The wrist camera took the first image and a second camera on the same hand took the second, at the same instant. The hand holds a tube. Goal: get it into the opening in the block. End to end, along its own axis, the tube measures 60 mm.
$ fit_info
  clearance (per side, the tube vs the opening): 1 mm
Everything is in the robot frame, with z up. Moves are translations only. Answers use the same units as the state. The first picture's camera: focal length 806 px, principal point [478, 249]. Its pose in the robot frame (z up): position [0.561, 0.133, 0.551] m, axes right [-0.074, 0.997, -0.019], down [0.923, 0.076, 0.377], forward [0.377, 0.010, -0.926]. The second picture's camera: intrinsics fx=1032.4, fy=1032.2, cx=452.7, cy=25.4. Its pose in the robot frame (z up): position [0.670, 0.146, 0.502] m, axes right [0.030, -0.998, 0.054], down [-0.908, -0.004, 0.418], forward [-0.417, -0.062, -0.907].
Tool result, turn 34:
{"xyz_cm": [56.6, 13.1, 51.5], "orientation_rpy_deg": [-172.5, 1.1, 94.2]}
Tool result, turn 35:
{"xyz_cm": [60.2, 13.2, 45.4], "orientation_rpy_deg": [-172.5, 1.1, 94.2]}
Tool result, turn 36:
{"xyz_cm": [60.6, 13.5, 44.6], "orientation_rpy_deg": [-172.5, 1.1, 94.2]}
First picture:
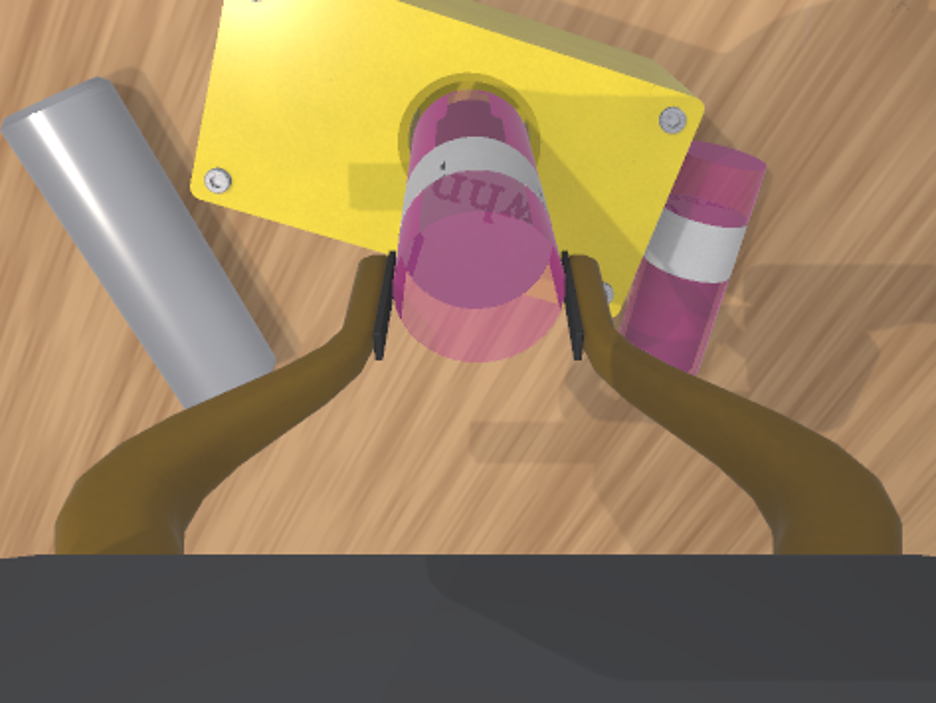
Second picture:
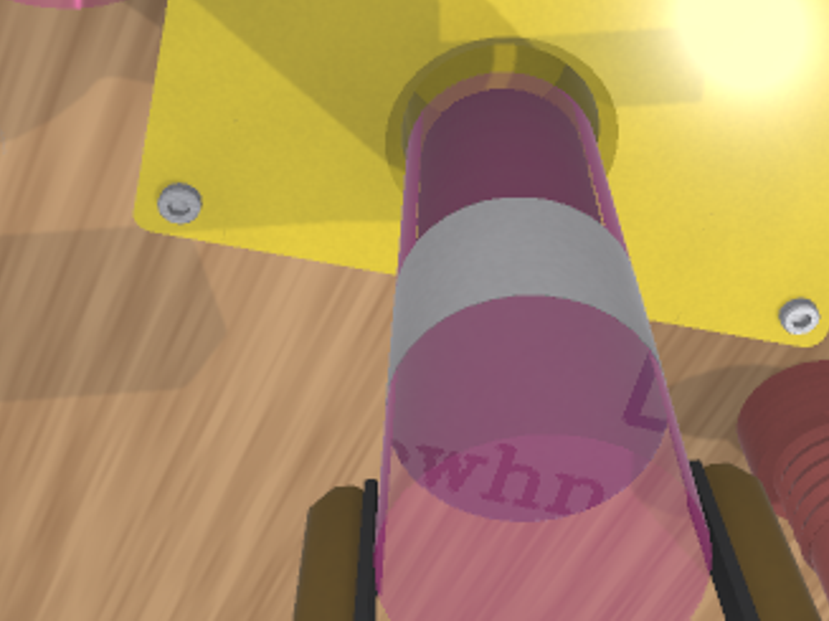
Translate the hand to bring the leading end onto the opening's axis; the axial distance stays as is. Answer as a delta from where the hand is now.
[0.1, 0.0, 0.0]
